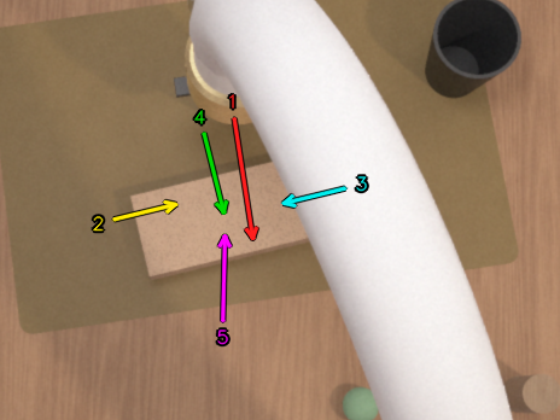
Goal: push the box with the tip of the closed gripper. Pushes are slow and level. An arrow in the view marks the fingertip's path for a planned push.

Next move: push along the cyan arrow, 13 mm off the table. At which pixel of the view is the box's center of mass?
[223, 218]

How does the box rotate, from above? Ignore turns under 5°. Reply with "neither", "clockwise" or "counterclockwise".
neither
